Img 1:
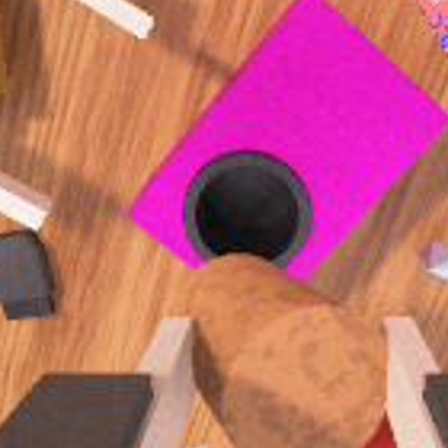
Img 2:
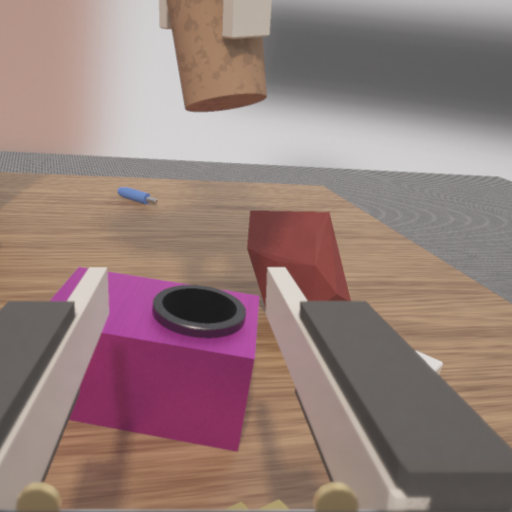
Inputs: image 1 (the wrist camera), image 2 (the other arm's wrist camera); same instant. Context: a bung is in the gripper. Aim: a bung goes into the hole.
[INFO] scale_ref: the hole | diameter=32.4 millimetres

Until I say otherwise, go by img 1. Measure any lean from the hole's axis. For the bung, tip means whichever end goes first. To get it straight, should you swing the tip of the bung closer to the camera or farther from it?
closer

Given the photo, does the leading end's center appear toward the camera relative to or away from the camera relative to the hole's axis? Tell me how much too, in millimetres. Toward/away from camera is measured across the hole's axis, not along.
0 mm
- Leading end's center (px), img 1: (233,319)
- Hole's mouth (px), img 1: (247,217)
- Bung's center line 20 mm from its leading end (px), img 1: (265,350)
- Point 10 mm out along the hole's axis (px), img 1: (246,226)
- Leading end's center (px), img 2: (225,103)
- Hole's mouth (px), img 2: (199,304)
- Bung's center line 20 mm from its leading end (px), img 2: (218,47)
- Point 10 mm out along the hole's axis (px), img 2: (202,283)
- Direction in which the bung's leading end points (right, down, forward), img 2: [0.13, 0.99, 0.11]
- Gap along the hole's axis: 84 mm
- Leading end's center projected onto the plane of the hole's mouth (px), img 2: (199,304)
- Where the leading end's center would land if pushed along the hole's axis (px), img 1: (247,217)

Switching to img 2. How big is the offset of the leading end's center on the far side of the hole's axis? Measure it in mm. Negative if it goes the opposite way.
0
